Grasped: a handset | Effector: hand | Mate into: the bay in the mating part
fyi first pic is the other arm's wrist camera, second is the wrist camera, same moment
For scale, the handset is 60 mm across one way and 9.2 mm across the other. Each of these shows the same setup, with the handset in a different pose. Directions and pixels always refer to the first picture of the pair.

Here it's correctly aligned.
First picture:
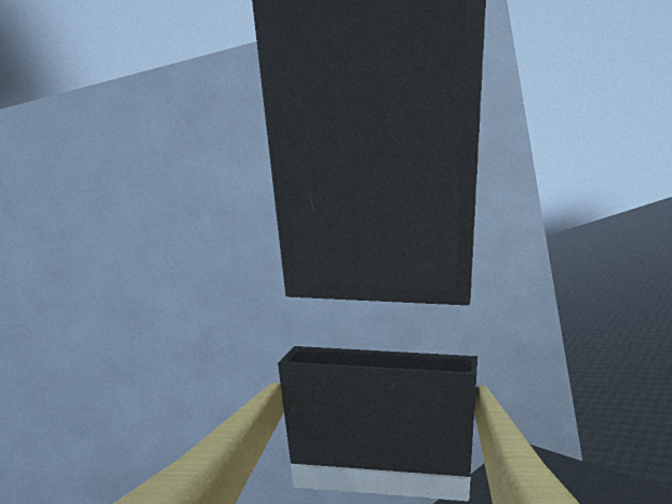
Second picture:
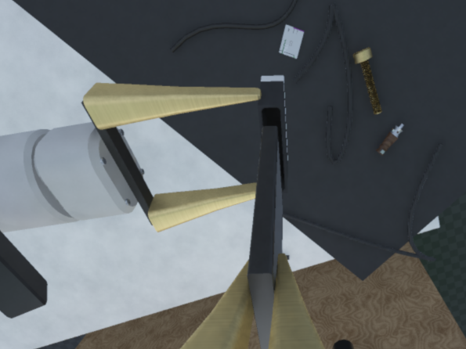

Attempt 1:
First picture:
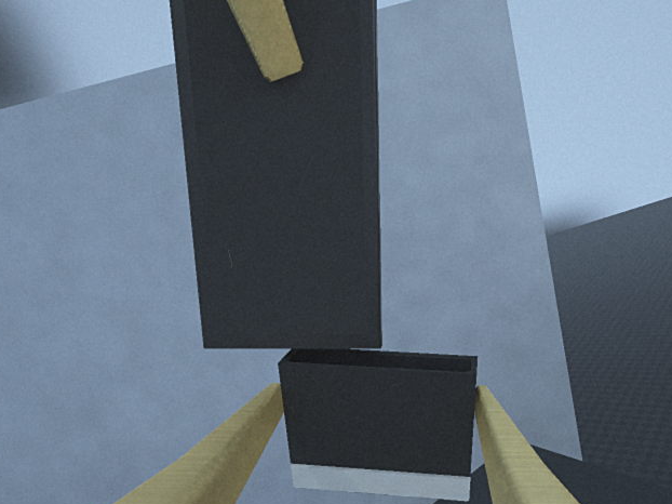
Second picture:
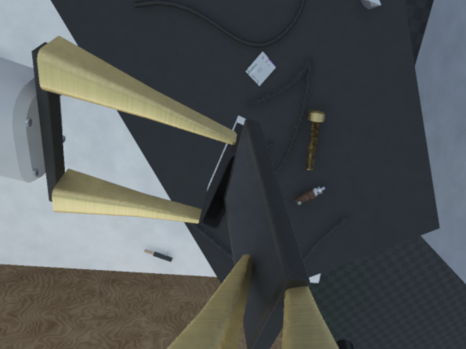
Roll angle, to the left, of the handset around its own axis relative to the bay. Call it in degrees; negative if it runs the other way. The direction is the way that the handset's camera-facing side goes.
-8
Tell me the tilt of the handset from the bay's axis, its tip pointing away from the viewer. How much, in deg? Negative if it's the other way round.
-13
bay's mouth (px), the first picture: (380, 359)
